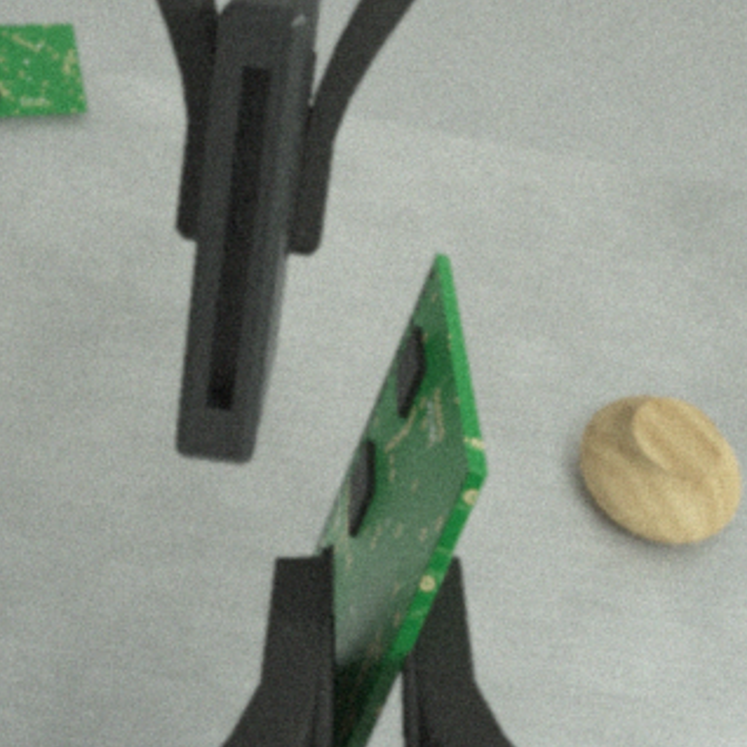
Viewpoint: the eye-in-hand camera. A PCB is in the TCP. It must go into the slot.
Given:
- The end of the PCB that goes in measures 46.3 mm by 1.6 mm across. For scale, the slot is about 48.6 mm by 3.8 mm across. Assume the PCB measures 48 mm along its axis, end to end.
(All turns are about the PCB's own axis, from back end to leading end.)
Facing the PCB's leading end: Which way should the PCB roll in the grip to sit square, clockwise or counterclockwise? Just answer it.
Clockwise
